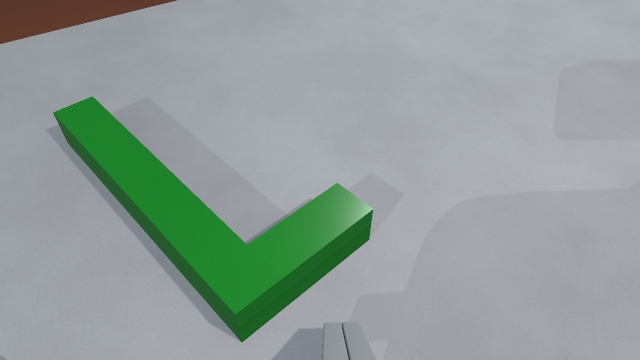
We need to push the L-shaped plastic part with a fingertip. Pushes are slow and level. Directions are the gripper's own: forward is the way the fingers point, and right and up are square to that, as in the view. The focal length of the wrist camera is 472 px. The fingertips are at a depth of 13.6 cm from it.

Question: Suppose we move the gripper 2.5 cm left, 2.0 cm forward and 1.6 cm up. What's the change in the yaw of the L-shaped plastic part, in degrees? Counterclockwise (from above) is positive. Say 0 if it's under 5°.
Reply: 0
